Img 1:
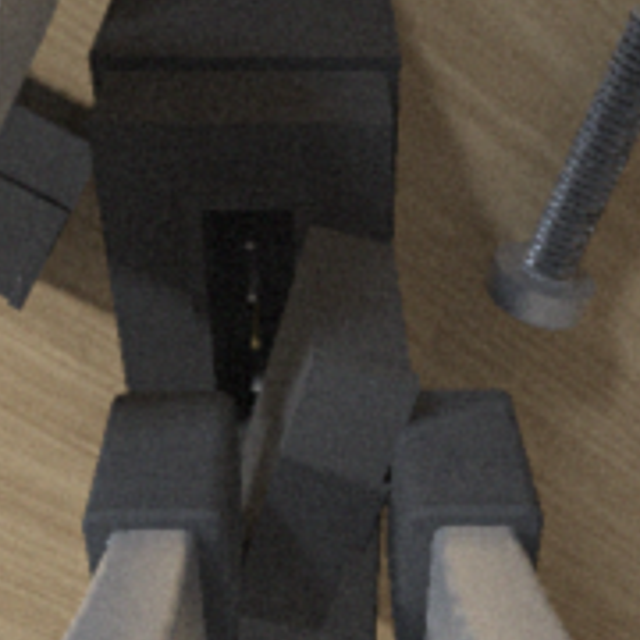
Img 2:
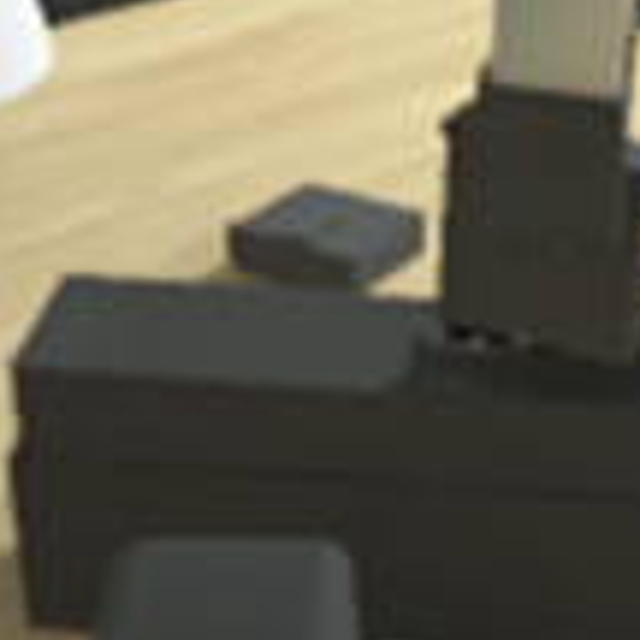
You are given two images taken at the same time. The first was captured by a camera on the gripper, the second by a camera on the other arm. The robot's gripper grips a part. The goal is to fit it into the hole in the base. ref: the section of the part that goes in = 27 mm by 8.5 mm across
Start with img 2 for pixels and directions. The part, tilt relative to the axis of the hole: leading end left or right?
Left
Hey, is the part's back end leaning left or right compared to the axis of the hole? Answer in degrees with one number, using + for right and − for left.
3
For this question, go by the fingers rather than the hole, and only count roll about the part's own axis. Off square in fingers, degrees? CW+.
+17°
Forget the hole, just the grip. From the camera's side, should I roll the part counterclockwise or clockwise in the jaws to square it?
counterclockwise
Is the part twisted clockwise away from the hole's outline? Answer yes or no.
Yes
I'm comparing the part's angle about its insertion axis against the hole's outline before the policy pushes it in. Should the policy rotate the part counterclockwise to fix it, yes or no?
Yes.
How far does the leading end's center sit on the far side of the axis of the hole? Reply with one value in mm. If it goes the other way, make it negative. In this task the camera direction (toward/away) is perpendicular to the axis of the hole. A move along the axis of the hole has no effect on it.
-6.5
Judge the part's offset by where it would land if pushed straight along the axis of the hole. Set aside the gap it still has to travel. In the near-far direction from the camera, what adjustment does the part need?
Move it farther from the camera.
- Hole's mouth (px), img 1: (253, 328)
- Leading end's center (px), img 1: (314, 348)
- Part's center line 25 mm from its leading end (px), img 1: (316, 496)
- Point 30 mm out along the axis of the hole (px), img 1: (240, 518)
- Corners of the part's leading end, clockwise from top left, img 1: (310, 222), (393, 245), (317, 457), (244, 440)
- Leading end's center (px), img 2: (540, 330)
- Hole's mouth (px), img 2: (544, 333)
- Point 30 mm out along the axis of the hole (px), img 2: (552, 116)
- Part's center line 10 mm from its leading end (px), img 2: (547, 260)
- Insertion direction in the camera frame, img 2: [-0.06, 0.80, 0.60]
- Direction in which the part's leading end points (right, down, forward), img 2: [-0.11, 0.79, 0.60]
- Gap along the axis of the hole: 3.5 mm
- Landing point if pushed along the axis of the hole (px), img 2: (539, 355)
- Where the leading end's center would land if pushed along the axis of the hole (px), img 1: (314, 330)
